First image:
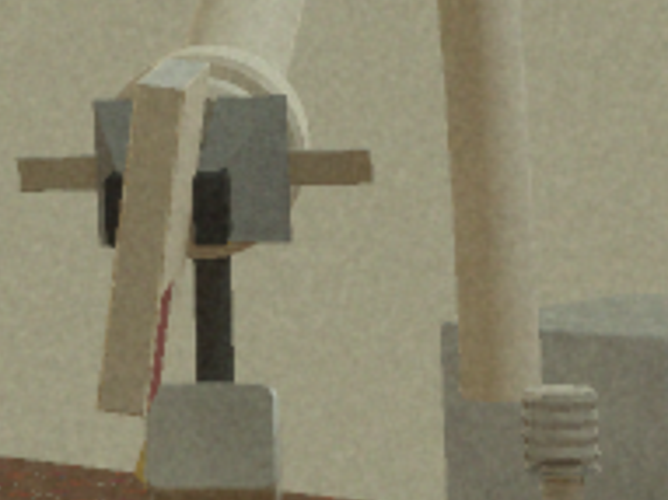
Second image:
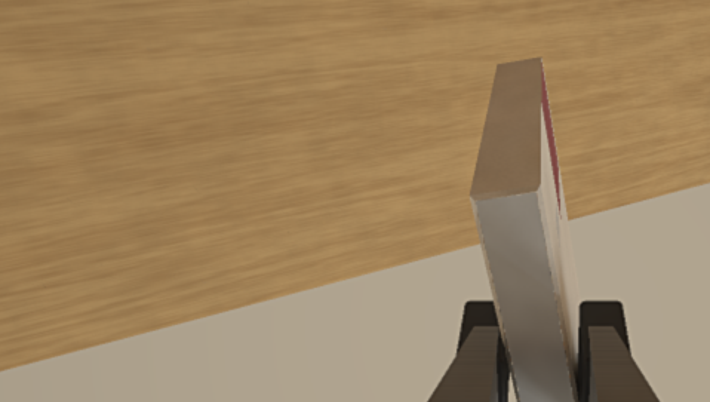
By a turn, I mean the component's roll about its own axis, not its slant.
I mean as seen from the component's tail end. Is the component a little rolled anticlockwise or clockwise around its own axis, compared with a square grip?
Anticlockwise
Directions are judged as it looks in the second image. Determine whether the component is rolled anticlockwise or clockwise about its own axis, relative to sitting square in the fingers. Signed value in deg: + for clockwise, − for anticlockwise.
-9
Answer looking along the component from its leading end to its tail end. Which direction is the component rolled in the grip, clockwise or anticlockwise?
Clockwise
